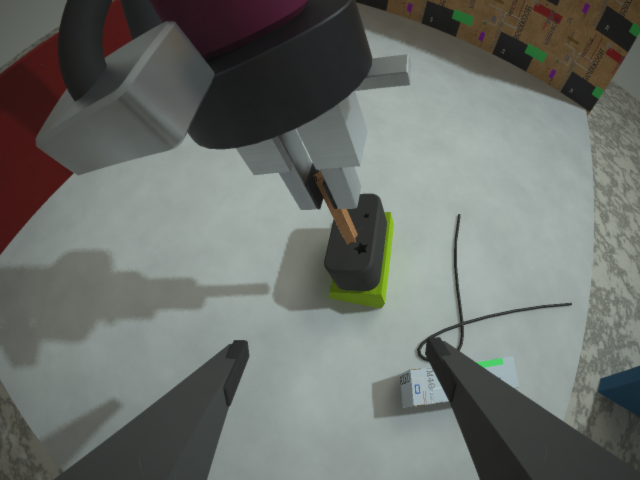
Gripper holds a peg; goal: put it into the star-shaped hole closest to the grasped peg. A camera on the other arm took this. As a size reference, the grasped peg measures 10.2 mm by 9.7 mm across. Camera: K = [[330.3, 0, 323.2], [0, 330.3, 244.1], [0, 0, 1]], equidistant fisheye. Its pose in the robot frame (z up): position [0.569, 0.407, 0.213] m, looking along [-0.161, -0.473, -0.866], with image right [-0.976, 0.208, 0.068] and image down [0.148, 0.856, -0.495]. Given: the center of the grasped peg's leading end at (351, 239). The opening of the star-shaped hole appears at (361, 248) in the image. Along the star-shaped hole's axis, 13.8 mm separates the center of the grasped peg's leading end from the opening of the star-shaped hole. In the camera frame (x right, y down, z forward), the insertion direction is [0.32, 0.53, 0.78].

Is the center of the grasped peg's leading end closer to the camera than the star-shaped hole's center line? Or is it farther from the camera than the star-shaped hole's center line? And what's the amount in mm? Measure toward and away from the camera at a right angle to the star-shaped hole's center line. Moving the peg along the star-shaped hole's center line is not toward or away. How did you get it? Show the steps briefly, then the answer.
Tip at (351, 239), star-shaped hole at (361, 248)
Gap along the axis ≈ 13.8 mm
Pushed straight in, it lands at (355, 249)
Its miss has a component of 1.2 px farther from the camera
Scale that way ≈ 1.15 px/mm
Offset = 1.2 / 1.15 = 1.0 mm
Answer: farther, 1.0 mm

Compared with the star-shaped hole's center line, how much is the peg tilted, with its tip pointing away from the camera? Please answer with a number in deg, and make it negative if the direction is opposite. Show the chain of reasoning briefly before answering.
If it were straight, the peg would be seen about 37° from end-on
It's seen about 37° from end-on
Its rear end leans 37 - 37 = 0°
Answer: 0

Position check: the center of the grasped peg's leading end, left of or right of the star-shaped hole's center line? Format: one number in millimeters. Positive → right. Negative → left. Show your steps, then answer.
Tip at (351, 239), star-shaped hole at (361, 248)
Gap along the axis ≈ 13.8 mm
Pushed straight in, it lands at (355, 249)
Its miss has a component of 5.1 px left
Scale that way ≈ 1.4 px/mm
Offset = 5.1 / 1.4 = 3.6 mm
Answer: -3.6

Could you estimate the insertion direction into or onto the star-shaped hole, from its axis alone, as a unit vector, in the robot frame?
[-0.35, 0.15, -0.92]

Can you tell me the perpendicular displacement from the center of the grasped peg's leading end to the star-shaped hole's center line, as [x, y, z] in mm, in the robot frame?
[-3.5, 0.6, 1.4]

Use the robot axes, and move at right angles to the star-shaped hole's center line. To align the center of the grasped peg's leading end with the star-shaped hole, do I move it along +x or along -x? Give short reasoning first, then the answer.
Move right ≈ 3.6 mm, along [-0.93, -0.11, 0.34]
Move farther from the camera ≈ -1.1 mm, along [0.05, -0.98, -0.18]
x: 3.6 × -0.93 + -1.1 × 0.05 = -3.4 mm
Answer: -x
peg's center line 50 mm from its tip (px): (328, 191)
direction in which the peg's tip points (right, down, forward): [0.32, 0.53, 0.79]
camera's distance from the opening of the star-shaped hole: 23.5 cm
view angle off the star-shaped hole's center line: 35°
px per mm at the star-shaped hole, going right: 1.4
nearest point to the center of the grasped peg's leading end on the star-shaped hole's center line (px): (356, 238)
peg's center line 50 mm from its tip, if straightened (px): (328, 190)
